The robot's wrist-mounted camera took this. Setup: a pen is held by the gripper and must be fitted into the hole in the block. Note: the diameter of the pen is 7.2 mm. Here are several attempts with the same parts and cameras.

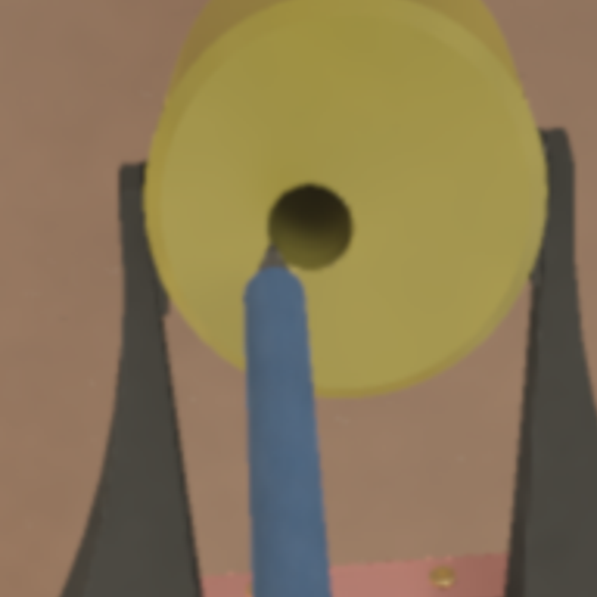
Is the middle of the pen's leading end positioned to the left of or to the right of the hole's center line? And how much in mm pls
Left, 4.6 mm

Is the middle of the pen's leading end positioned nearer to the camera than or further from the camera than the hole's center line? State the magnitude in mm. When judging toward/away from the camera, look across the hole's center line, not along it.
Further, 0.4 mm
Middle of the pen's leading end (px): (271, 246)

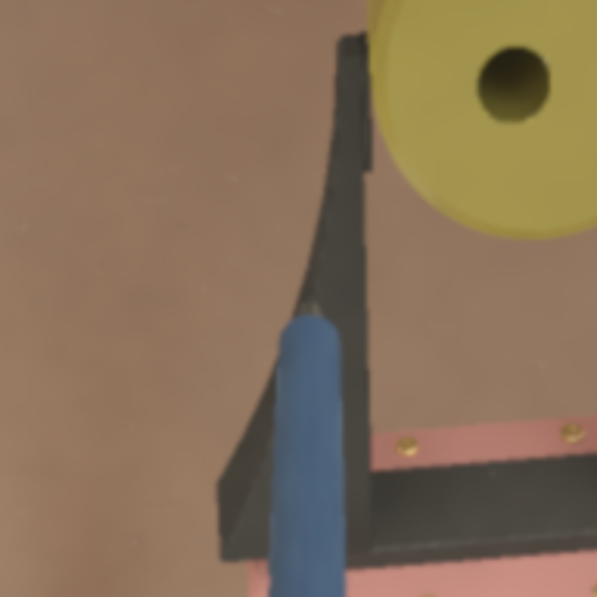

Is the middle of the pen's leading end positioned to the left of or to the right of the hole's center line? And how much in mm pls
Left, 30.7 mm

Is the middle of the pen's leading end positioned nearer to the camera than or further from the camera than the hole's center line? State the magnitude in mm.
Further, 5.7 mm
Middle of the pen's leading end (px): (309, 299)

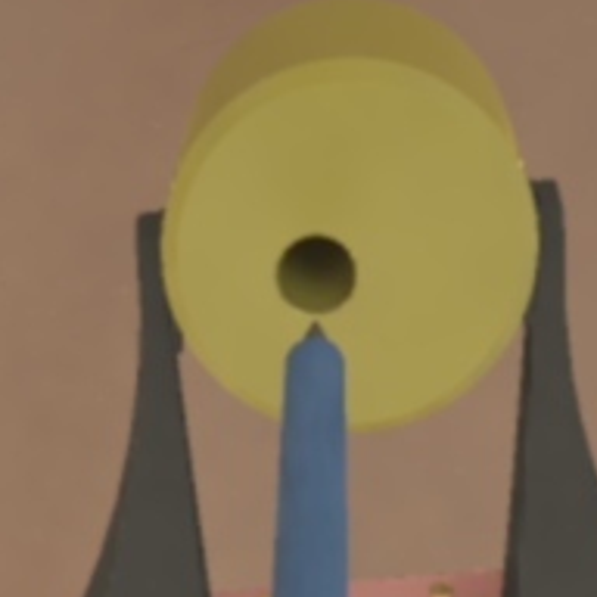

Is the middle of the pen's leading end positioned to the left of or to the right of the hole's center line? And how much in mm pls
0.0 mm

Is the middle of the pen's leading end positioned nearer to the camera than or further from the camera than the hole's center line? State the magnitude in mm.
0.0 mm
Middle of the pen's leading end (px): (315, 323)

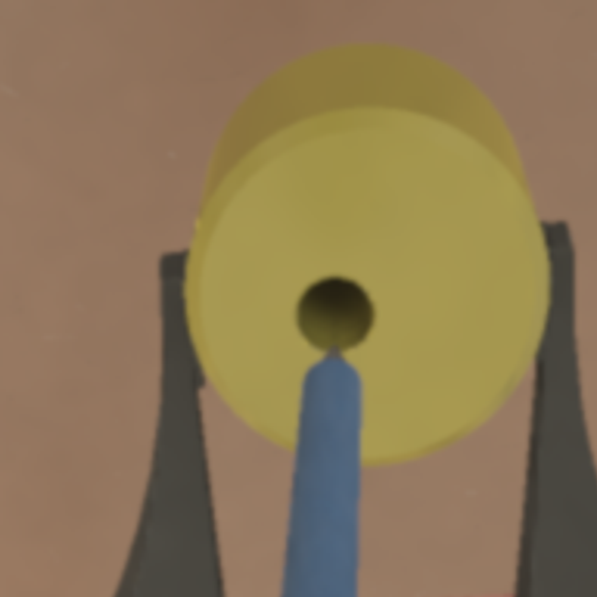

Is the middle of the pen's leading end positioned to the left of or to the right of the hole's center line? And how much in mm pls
0.0 mm

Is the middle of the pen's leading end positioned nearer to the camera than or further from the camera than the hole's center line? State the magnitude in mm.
Nearer, 3.9 mm
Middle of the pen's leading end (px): (334, 347)

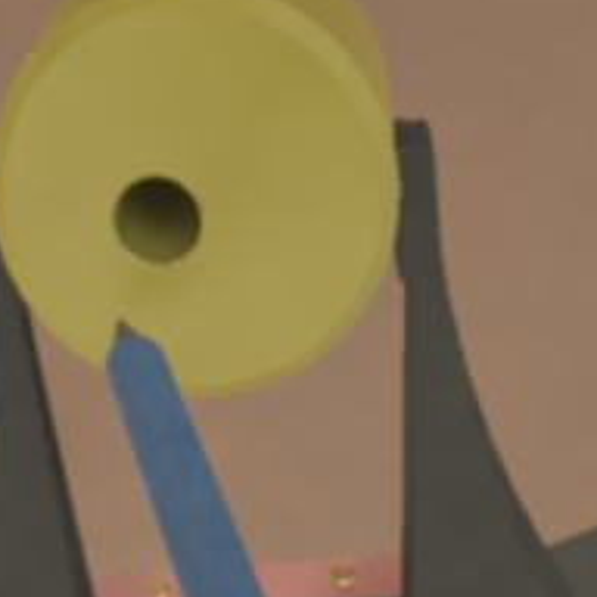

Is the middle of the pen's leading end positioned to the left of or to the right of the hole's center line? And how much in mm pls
Left, 1.4 mm

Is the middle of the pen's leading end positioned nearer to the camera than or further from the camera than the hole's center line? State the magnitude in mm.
Further, 12.1 mm
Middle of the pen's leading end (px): (119, 322)

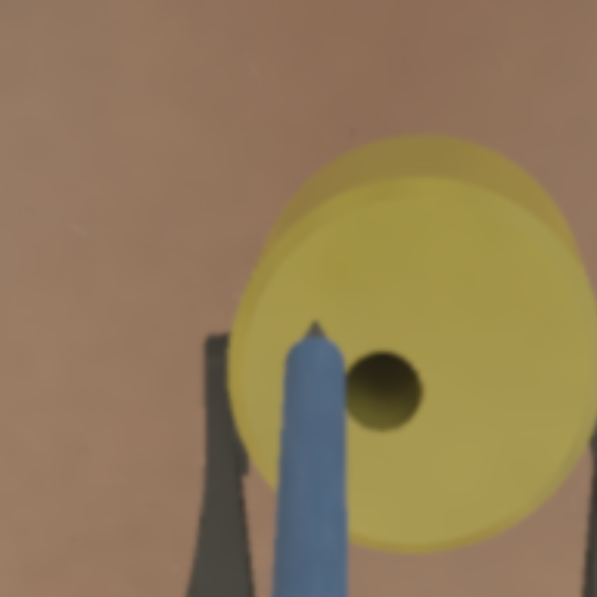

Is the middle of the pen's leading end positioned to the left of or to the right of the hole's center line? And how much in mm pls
Left, 8.3 mm

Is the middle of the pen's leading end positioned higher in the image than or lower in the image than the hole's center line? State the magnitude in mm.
Higher, 11.1 mm
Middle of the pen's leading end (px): (315, 323)

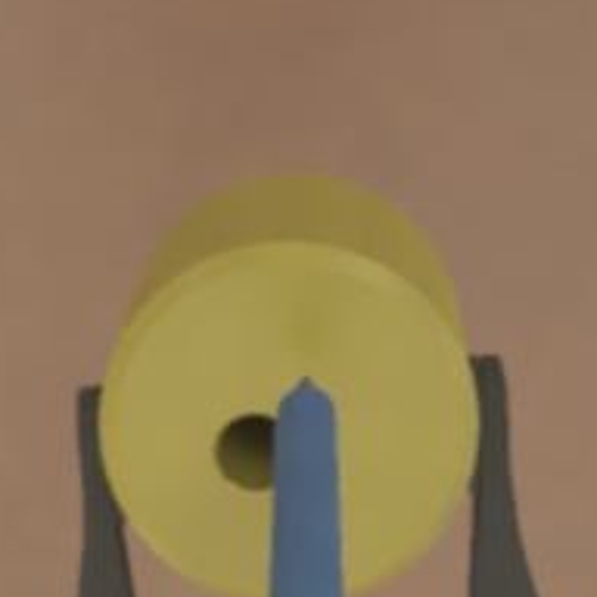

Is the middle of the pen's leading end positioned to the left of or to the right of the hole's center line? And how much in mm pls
Right, 5.9 mm

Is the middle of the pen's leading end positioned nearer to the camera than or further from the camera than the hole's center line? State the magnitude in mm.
Nearer, 11.5 mm
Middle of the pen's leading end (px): (306, 378)

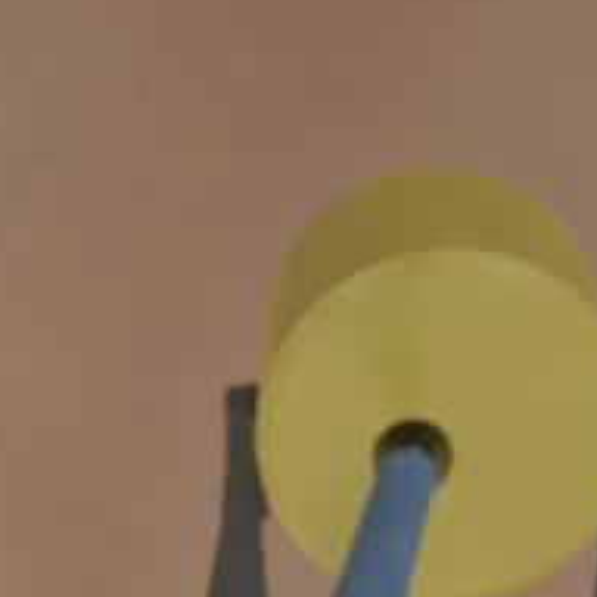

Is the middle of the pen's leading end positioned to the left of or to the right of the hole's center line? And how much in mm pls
Right, 0.6 mm

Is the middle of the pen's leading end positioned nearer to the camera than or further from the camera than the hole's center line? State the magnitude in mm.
Nearer, 3.1 mm
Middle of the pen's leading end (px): (416, 448)
